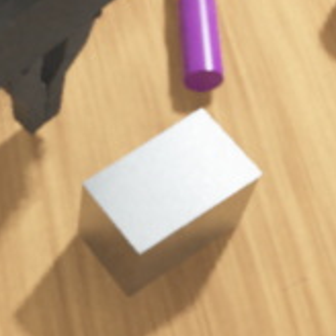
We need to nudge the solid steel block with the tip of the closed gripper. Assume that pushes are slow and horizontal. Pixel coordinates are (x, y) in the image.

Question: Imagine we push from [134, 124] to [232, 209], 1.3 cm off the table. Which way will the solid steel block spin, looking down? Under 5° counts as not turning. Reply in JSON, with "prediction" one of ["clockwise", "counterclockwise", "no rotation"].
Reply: {"prediction": "clockwise"}
